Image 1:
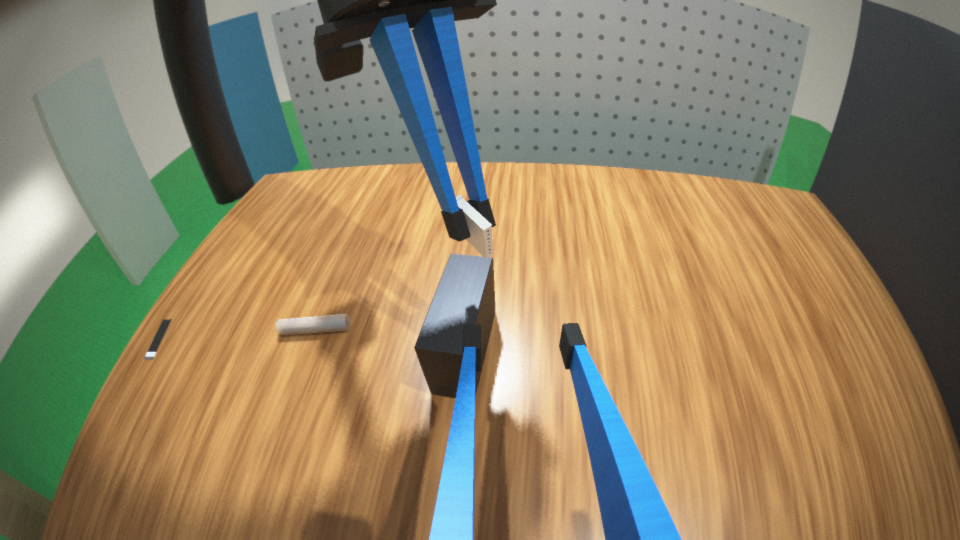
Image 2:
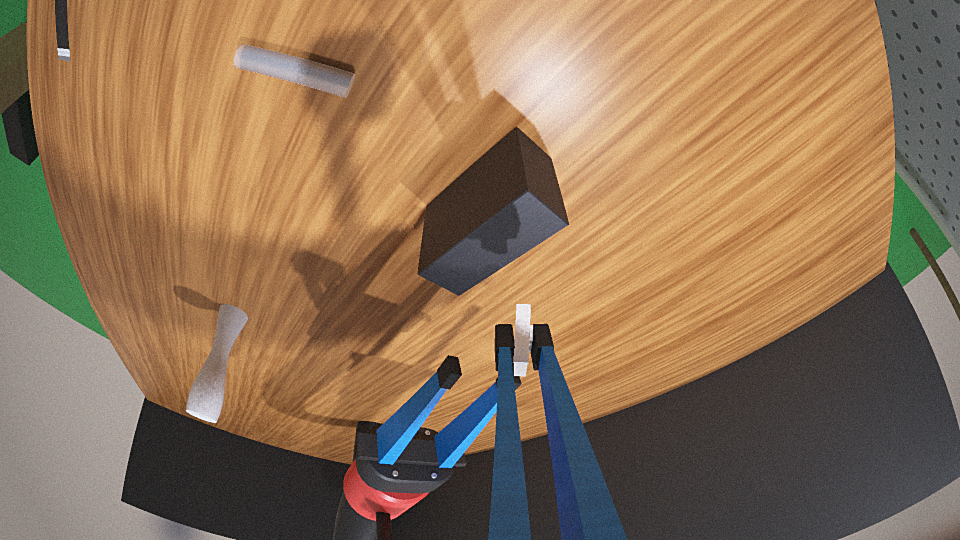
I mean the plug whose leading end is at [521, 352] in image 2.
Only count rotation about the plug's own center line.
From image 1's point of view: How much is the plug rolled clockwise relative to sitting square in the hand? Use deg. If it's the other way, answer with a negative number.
-5
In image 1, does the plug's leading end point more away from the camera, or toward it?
toward
